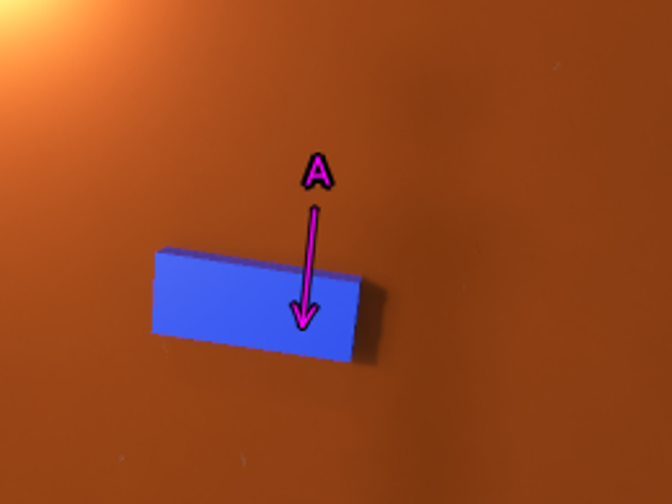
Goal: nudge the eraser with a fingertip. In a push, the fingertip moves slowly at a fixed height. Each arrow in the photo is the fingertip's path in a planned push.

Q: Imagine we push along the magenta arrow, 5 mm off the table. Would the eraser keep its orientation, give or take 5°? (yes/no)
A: no

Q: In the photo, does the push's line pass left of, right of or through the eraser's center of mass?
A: Right of it

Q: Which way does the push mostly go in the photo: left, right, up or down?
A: down

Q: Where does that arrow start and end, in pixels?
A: From (314, 209) to (302, 326)
